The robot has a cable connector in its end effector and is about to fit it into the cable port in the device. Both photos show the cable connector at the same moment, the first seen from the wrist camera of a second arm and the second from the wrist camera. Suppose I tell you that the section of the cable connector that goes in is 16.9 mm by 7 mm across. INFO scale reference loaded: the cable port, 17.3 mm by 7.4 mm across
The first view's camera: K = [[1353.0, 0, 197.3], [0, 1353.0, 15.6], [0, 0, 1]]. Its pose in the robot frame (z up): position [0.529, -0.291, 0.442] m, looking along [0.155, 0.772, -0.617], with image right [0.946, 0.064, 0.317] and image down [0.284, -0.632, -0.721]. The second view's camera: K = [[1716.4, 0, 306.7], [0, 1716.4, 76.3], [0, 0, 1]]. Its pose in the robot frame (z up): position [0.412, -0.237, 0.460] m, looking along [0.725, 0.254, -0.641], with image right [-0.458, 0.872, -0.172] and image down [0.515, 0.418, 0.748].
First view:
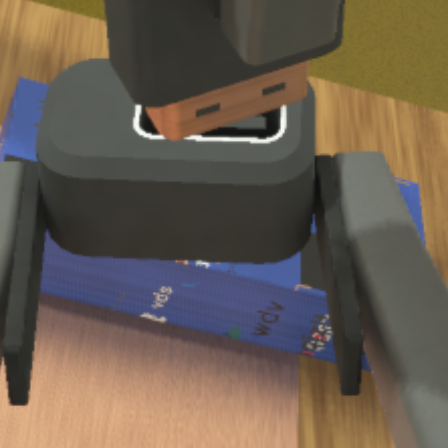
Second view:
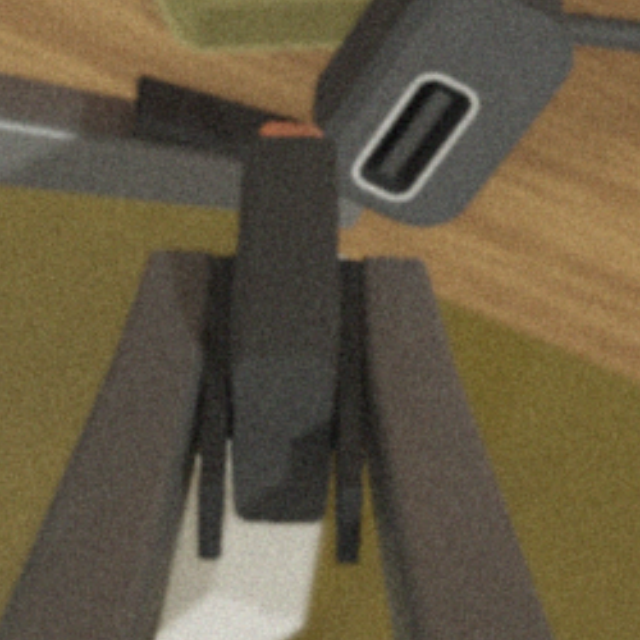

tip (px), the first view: [227, 100]
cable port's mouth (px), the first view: [210, 115]
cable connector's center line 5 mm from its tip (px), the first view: [226, 65]
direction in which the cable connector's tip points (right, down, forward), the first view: [0.02, 0.77, 0.64]
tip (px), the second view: [289, 186]
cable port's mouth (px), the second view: [414, 138]
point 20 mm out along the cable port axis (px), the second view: [422, 239]
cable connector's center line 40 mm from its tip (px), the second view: [281, 442]
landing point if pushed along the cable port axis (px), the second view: [292, 103]
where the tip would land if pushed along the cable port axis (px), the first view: [228, 209]
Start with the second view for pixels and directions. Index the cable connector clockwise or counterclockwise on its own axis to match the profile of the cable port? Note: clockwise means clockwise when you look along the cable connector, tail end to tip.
clockwise
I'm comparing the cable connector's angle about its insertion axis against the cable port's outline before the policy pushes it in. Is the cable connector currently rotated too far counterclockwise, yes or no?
Yes.
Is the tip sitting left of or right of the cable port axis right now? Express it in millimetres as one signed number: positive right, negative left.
-14.5
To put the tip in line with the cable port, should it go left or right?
right
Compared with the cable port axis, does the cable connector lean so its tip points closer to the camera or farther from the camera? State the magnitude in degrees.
0°
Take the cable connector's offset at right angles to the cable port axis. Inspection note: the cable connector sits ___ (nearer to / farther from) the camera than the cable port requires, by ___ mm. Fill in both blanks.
Nearer to, 5.4 mm
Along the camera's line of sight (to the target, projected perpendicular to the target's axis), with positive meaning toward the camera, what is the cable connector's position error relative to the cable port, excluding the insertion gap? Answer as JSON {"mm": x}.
{"mm": 5.4}
